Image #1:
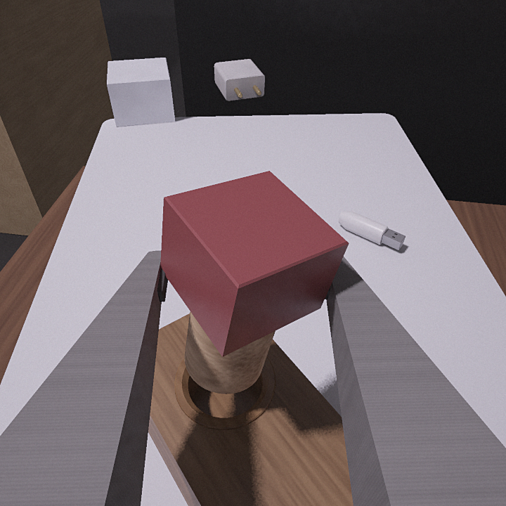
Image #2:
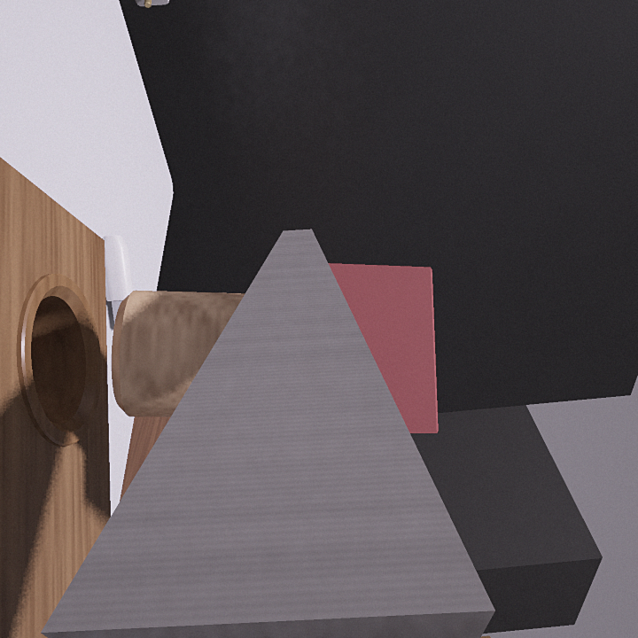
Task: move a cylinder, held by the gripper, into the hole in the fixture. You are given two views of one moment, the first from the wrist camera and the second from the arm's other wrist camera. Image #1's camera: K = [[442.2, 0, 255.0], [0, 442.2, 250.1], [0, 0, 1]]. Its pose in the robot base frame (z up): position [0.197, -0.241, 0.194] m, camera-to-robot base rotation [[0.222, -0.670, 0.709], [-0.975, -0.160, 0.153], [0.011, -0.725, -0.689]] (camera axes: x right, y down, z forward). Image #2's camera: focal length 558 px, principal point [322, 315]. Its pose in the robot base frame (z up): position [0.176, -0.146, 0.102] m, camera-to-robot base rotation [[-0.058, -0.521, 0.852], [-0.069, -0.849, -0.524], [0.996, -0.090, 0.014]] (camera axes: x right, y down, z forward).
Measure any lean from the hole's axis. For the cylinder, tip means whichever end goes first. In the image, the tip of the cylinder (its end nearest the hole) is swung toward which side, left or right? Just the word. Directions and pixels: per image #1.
left
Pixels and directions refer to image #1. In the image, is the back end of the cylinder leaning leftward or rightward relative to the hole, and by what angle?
Rightward, 10°
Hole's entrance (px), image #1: [225, 379]
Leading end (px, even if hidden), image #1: [223, 360]
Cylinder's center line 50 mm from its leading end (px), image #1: [247, 259]
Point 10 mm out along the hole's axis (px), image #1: [224, 364]
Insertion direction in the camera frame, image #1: [-0.01, 0.72, 0.69]
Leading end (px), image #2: [124, 352]
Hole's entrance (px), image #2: [68, 358]
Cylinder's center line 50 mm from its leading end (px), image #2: [350, 356]
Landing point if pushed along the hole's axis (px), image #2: [68, 357]
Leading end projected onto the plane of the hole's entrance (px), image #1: [224, 379]
